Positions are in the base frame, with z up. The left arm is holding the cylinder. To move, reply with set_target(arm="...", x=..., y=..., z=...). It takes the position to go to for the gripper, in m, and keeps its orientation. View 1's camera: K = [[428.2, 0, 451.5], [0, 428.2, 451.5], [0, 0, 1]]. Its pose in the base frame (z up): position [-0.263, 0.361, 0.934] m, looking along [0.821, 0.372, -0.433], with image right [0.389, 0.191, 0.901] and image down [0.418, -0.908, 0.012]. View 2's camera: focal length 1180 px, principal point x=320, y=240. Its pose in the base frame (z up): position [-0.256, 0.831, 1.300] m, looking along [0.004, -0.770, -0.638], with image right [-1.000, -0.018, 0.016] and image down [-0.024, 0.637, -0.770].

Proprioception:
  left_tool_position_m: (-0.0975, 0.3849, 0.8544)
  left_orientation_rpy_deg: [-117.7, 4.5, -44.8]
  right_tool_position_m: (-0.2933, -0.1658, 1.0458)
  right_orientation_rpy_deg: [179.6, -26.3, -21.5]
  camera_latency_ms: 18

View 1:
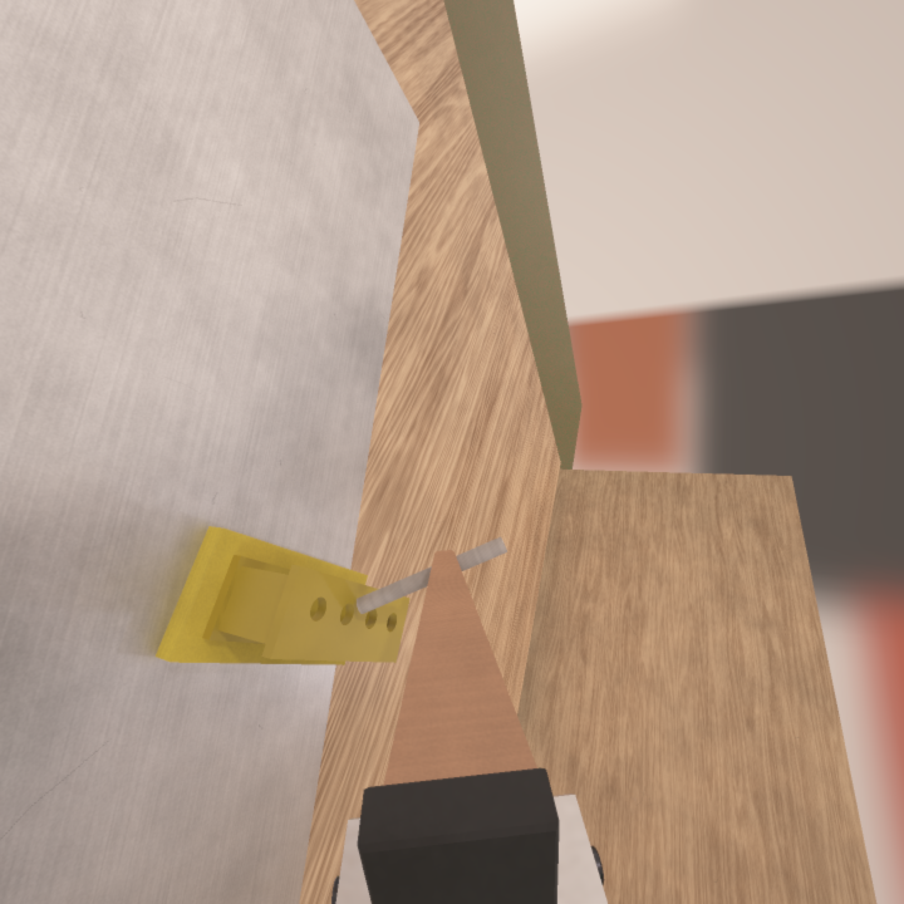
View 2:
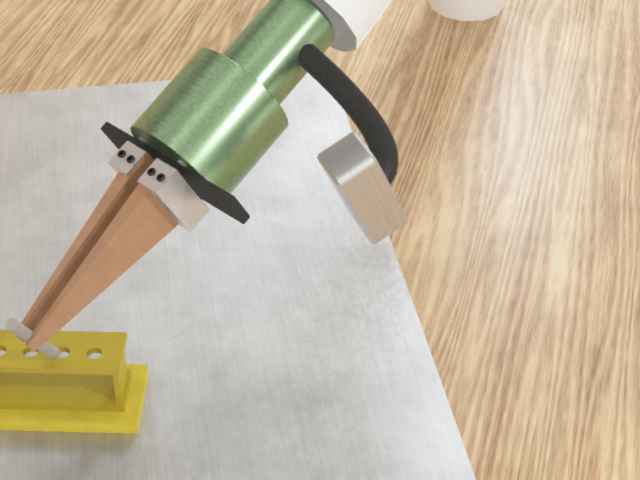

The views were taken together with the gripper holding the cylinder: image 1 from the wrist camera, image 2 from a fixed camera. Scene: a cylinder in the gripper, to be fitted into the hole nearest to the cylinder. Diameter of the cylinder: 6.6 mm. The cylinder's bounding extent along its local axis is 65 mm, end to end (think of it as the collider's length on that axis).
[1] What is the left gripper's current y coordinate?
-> 0.3849
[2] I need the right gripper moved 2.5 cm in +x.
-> set_target(arm="right", x=-0.2683, y=-0.1658, z=1.0458)
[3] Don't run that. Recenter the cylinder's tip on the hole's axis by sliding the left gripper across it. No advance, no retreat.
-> set_target(arm="left", x=-0.1008, y=0.3809, z=0.8544)
